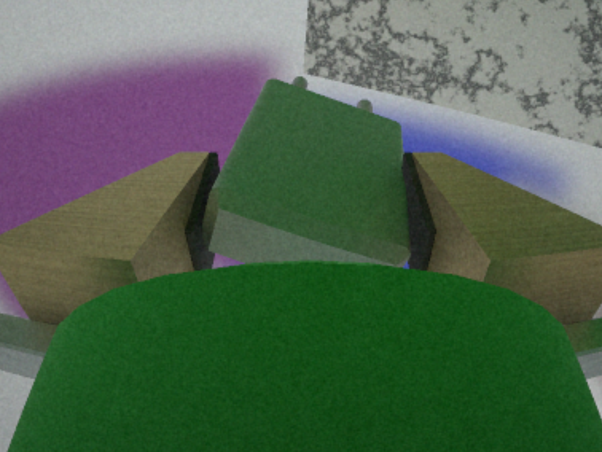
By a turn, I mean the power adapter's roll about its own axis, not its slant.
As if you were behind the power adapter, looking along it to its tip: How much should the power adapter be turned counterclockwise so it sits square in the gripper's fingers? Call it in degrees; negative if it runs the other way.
18
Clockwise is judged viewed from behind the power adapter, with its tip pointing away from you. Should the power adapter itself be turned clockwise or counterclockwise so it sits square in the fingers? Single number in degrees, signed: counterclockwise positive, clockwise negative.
18
